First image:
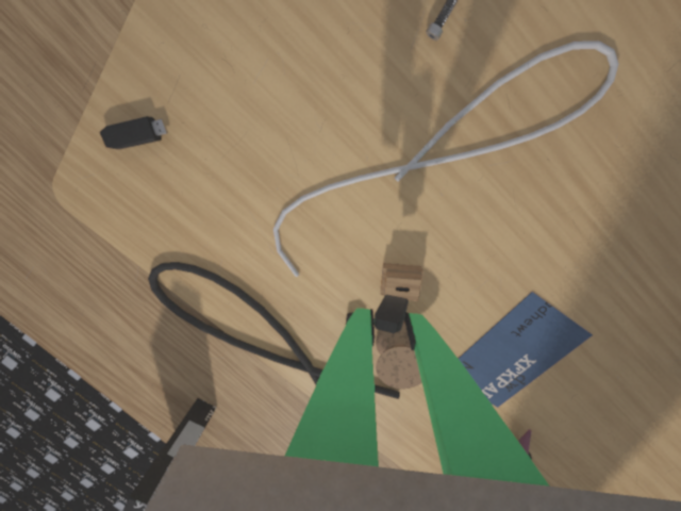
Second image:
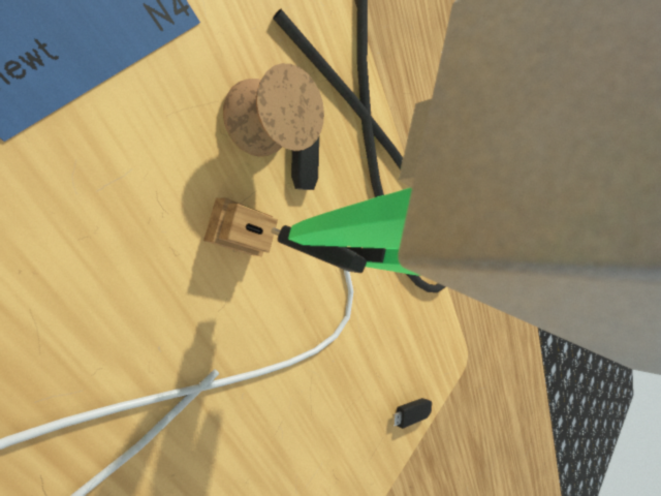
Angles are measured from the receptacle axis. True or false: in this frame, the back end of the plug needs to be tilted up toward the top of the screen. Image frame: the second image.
True
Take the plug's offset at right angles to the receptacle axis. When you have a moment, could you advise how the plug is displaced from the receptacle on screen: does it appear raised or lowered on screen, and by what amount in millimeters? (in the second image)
Lowered, 0.7 mm
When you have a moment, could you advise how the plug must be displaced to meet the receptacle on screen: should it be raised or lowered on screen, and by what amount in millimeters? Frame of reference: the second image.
Raised, 0.7 mm
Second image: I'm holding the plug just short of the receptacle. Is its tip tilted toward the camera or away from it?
Toward the camera.
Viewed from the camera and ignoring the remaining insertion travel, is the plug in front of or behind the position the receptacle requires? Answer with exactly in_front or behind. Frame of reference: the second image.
behind
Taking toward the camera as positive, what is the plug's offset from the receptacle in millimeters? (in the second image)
-3.9 mm
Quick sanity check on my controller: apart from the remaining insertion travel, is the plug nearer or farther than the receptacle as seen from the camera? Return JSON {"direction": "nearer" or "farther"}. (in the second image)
{"direction": "farther"}
